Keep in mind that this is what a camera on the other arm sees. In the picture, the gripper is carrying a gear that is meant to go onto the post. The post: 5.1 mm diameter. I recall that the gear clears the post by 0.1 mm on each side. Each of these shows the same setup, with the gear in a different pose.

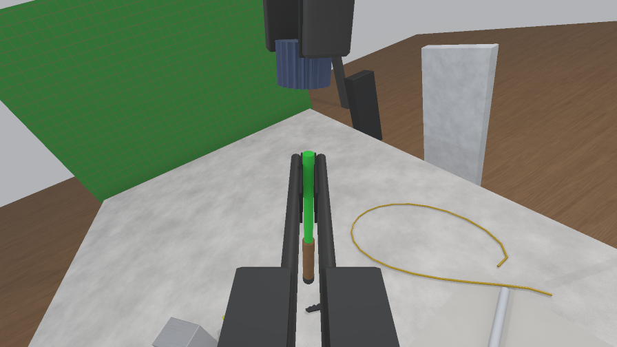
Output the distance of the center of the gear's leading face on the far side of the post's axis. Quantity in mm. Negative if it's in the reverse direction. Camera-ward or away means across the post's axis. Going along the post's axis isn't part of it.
5
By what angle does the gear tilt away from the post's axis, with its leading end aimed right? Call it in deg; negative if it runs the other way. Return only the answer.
-1
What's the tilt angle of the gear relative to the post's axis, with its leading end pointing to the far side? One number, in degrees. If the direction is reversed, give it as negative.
-5
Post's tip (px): (308, 153)

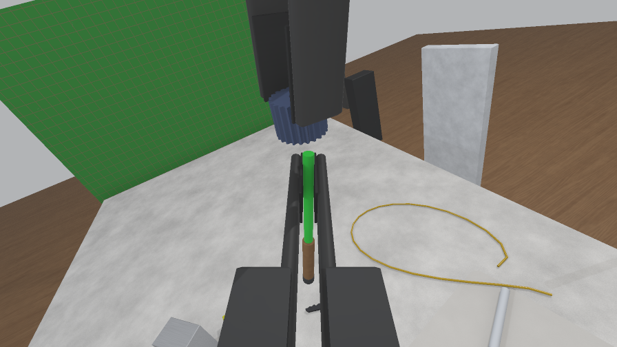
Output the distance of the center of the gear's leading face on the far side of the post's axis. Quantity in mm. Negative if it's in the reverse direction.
-3
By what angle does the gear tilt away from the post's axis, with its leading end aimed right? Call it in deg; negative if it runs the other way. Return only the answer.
8
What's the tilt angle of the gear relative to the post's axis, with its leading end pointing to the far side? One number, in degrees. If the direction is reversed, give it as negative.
3
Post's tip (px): (308, 153)

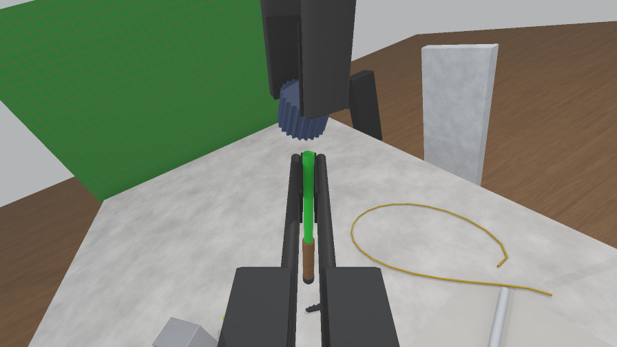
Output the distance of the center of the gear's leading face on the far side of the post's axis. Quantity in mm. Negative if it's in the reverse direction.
5
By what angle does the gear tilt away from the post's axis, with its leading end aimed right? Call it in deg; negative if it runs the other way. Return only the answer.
-10
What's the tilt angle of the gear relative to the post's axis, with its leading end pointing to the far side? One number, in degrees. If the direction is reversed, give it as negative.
17
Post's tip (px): (308, 153)

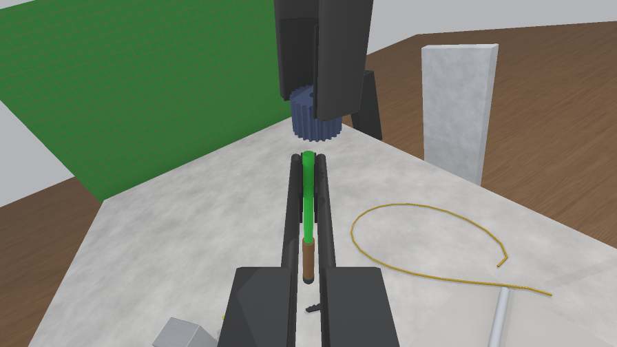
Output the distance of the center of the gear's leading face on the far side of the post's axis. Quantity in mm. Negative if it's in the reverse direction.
3
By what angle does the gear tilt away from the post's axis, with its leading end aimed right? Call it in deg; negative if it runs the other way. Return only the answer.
3
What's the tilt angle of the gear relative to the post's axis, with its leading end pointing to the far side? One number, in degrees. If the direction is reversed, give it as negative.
6
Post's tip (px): (308, 153)

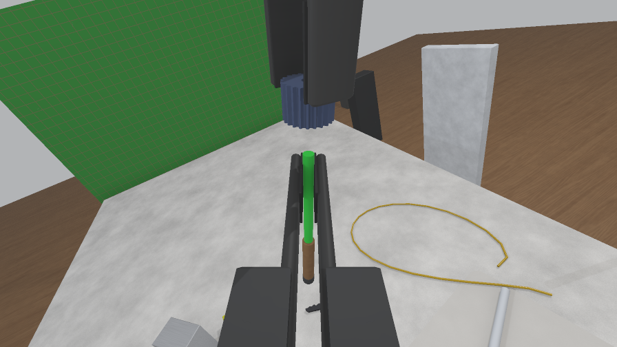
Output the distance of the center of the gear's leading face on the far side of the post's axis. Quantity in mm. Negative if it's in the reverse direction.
0
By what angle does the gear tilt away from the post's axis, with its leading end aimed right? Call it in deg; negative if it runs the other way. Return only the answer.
0
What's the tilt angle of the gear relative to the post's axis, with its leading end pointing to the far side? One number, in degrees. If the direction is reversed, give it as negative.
0
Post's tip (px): (308, 153)

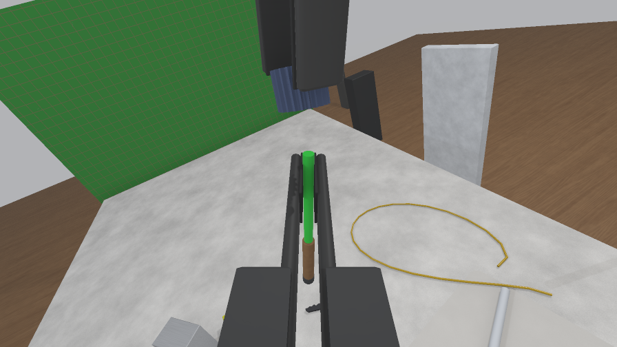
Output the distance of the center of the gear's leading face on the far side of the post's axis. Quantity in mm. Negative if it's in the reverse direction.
0
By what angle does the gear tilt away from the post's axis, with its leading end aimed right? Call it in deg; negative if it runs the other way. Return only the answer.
10
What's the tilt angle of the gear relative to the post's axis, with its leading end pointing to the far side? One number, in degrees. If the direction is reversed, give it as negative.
-16
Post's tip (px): (308, 153)

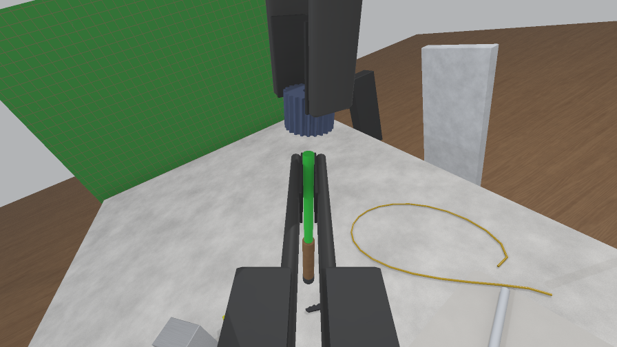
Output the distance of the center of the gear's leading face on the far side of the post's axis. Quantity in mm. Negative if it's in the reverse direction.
3
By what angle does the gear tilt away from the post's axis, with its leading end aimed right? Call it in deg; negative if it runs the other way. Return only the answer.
-1
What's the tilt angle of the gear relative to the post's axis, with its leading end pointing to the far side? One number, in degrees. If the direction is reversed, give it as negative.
-1
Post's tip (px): (308, 153)

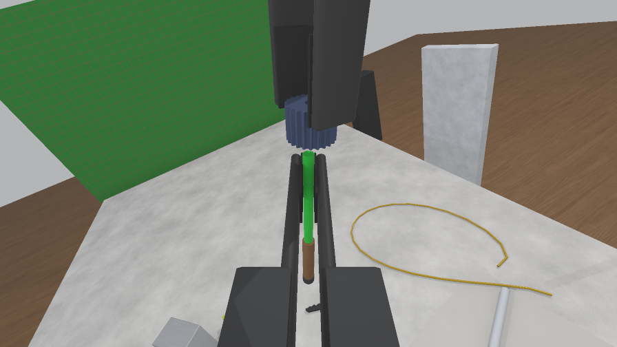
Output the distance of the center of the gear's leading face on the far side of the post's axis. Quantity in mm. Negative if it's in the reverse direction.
-2
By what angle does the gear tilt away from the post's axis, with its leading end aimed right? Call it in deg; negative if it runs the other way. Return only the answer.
0
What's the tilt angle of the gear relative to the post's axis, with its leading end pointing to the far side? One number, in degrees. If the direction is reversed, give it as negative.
0
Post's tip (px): (308, 153)
